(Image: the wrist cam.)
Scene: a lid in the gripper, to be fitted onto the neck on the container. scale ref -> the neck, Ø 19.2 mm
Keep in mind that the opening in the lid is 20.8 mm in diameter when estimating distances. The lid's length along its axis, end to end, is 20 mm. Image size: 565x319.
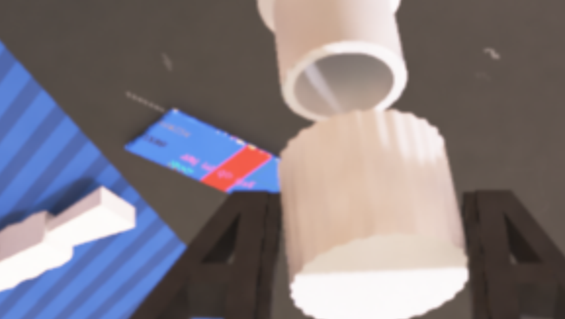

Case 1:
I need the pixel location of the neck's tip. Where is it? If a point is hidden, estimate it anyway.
(344,85)
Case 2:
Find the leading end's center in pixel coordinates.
(361,161)
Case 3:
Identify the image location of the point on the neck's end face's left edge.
(282,96)
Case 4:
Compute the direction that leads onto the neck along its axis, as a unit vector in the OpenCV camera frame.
[-0.14, -0.80, 0.58]
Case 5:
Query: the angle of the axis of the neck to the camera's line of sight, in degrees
51
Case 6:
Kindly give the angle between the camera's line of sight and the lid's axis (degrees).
55
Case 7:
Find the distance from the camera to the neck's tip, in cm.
16.6 cm
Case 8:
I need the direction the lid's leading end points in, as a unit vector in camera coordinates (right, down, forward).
[-0.14, -0.80, 0.58]
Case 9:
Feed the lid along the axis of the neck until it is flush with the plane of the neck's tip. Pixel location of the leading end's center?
(348,85)
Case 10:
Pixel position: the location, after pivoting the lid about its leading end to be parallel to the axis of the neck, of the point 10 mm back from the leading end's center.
(371,219)
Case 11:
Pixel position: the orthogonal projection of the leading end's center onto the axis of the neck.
(357,162)
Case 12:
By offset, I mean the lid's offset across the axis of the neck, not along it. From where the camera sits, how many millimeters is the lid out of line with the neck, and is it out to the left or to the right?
0.6 mm, to the right
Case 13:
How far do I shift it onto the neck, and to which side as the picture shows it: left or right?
0.6 mm to the left
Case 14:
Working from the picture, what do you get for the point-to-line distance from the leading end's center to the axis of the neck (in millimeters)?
0.6
